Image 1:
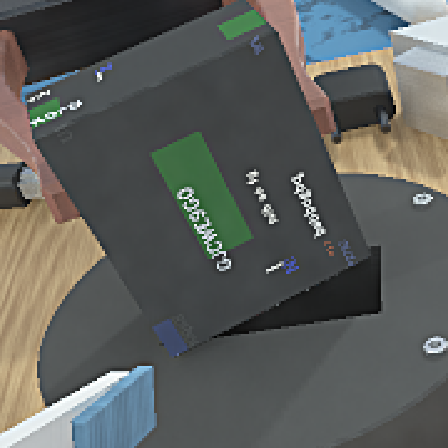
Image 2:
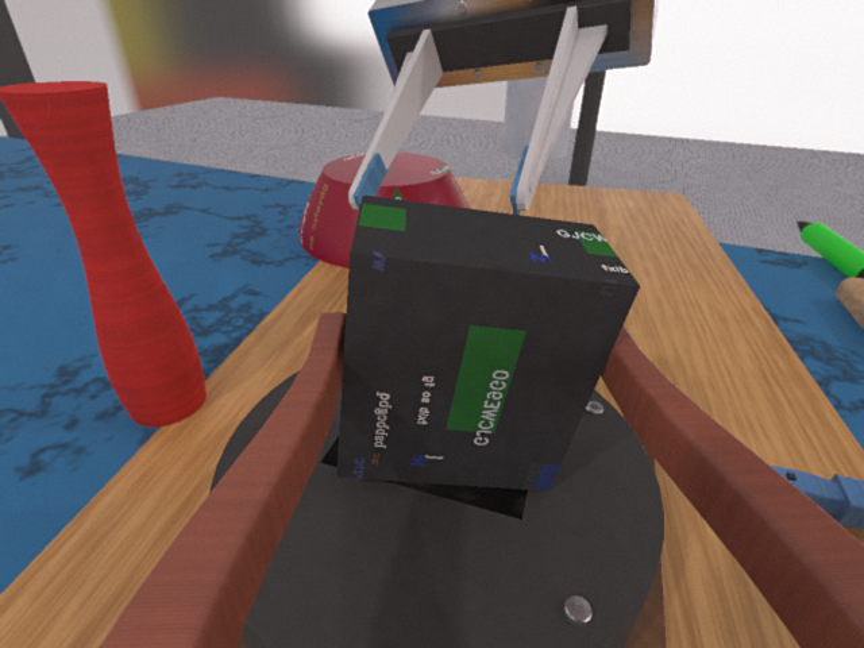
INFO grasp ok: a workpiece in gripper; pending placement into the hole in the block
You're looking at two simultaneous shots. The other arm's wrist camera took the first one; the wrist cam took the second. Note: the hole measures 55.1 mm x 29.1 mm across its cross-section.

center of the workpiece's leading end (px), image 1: x=260, y=280
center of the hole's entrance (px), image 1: x=275, y=293
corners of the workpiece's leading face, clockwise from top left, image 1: x=155, y=302, x=336, y=213, x=369, y=257, x=174, y=357
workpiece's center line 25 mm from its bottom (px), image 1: x=218, y=201
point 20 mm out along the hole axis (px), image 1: x=254, y=229
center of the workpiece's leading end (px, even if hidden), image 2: x=442, y=442
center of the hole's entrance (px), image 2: x=433, y=449
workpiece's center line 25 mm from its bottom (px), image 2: x=458, y=373
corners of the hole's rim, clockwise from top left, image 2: x=365, y=395, x=539, y=437, x=522, y=520, x=319, y=462
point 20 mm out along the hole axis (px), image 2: x=433, y=394
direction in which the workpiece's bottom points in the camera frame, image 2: [-0.15, 0.82, 0.56]
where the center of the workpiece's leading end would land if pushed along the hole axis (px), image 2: x=441, y=453
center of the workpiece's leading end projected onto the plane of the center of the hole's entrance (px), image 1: x=264, y=293

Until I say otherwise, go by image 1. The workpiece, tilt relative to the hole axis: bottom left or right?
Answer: right

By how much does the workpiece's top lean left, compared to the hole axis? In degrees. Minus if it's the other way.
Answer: 8

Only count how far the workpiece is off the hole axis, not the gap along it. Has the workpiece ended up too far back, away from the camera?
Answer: Yes

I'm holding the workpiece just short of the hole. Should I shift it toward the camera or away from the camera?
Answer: I should shift it toward the camera.

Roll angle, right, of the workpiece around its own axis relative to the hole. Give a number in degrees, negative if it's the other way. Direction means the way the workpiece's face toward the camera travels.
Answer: 21

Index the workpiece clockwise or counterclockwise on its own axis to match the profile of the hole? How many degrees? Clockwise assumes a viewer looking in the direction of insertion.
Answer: 21° clockwise

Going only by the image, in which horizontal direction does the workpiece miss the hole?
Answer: Leftward
